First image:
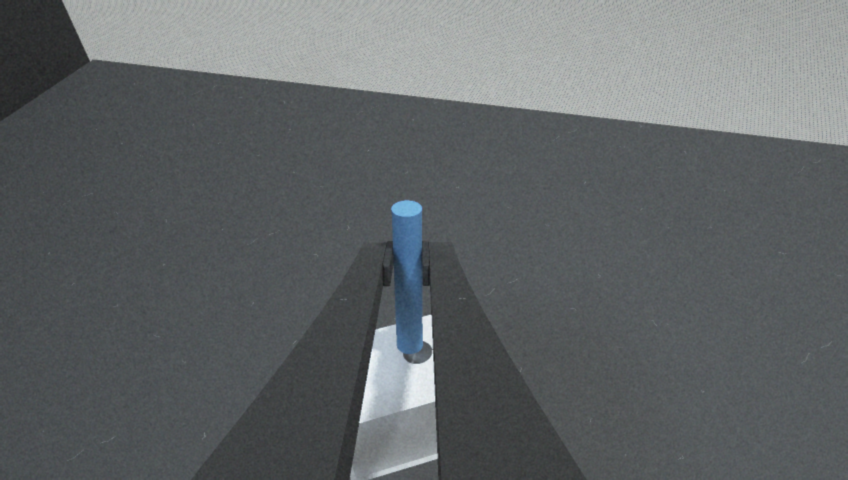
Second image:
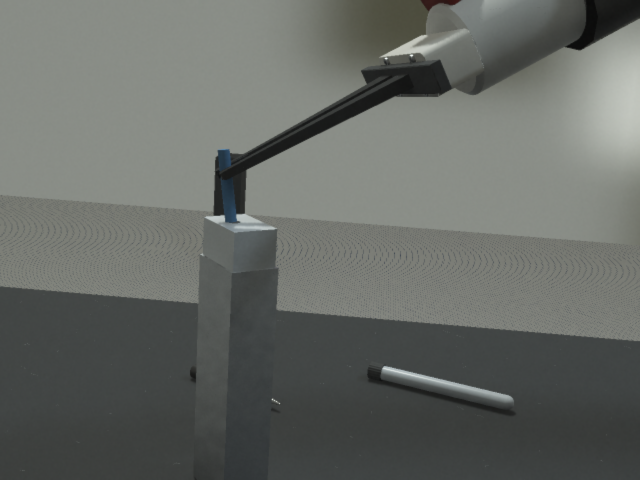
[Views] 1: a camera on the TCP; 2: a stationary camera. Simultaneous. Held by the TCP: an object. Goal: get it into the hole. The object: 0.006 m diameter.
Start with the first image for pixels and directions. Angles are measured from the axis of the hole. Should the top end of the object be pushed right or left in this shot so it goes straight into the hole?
Left.
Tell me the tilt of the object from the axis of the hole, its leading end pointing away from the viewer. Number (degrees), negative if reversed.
-6
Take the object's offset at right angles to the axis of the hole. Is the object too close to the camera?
No.
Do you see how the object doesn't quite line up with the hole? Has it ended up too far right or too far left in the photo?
It's ended up too far left.
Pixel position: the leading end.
(409, 344)
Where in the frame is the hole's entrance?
(417, 352)
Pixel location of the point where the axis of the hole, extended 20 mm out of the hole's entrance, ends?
(407, 290)
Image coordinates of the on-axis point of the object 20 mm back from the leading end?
(408, 274)
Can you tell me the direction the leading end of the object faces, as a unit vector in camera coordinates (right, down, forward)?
[0.00, 0.82, 0.57]
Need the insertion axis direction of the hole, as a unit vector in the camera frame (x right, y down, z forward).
[0.10, 0.74, 0.66]
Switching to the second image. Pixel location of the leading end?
(231, 221)
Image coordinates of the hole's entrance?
(233, 221)
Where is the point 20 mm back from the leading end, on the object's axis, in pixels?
(226, 182)
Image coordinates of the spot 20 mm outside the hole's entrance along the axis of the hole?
(235, 183)
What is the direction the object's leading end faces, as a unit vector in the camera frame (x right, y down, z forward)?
[0.08, 0.98, 0.19]
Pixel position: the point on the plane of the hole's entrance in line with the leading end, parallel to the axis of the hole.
(231, 222)
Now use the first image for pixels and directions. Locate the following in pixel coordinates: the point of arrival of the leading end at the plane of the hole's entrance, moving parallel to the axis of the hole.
(410, 346)
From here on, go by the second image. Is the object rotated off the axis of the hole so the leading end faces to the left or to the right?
right
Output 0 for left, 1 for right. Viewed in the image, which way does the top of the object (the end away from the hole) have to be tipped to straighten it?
1
